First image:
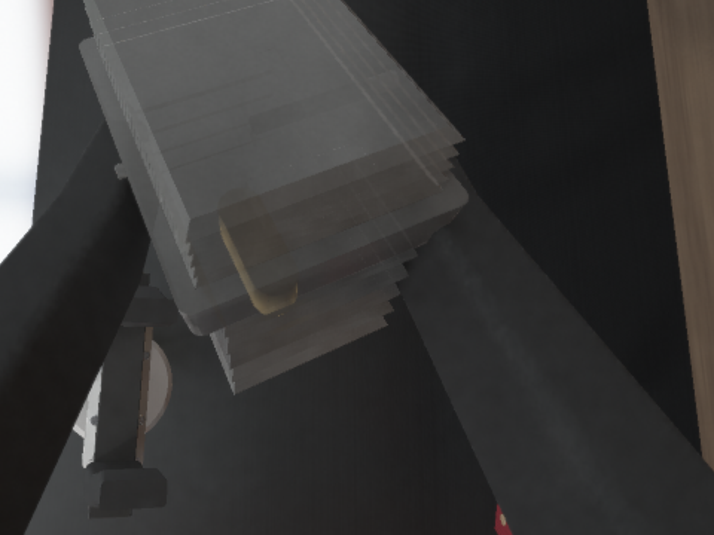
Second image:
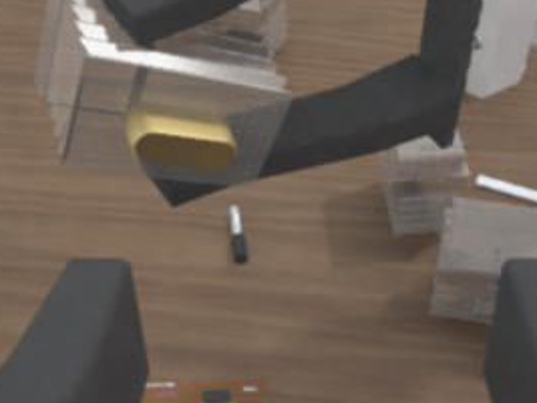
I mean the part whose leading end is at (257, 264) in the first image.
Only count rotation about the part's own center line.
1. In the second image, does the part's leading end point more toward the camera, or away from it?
toward

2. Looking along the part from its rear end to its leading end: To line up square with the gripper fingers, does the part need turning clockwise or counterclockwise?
clockwise

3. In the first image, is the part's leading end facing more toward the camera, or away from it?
away

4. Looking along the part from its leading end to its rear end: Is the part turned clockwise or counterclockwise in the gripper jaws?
clockwise

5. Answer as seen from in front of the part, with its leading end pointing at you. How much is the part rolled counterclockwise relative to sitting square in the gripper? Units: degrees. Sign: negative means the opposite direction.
-24

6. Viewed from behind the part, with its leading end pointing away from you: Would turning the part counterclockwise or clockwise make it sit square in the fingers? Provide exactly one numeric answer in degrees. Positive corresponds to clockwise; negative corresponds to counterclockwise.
24
